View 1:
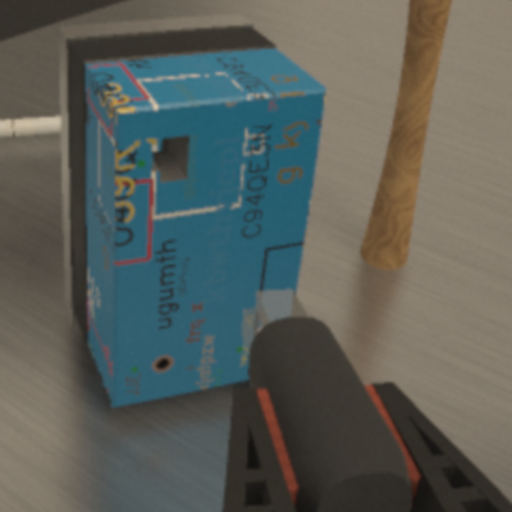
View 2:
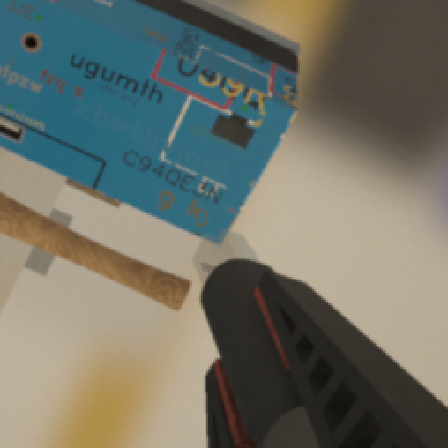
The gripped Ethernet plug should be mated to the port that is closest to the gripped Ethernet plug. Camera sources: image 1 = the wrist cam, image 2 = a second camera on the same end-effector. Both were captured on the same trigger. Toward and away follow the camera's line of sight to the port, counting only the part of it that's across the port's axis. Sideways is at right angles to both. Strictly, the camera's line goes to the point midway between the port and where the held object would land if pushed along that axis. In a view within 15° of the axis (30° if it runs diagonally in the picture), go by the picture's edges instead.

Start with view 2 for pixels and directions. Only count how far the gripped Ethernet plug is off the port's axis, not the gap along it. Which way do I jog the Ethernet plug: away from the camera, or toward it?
away

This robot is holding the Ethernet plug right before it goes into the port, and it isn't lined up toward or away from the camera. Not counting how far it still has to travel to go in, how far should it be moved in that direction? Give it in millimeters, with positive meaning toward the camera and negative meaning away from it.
-4 mm

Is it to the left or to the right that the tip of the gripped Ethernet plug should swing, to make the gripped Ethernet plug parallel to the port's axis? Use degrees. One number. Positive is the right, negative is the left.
18.0

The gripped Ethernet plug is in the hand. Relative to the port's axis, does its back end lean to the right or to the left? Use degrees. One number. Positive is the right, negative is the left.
18.0

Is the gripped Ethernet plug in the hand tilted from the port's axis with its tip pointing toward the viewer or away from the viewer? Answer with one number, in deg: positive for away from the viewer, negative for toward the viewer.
10.0

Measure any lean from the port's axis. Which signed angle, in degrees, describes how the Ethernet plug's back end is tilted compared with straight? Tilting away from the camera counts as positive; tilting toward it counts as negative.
-10.0°

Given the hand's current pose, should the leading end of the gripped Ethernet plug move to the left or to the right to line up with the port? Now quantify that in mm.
Left, 3 mm

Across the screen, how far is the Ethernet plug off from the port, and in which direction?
3 mm to the right

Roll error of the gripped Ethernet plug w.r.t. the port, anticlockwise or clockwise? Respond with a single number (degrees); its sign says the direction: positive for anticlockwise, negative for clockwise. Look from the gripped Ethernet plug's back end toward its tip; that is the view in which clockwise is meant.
0.1
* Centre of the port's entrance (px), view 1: [174, 159]
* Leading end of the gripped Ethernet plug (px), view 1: [272, 319]
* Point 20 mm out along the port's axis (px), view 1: [204, 199]
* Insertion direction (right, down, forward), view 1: [-0.26, -0.47, 0.85]
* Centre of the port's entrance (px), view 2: [232, 131]
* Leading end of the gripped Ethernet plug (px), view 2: [222, 253]
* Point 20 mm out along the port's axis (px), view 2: [226, 163]
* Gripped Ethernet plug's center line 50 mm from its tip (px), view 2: [294, 408]
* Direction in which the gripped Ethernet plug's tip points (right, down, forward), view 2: [-0.05, -0.32, 0.95]
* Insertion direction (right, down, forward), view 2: [0.28, -0.44, 0.85]
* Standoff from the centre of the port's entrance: 65 mm
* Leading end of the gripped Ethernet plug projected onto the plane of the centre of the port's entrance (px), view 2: [243, 122]
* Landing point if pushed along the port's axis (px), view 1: [158, 154]
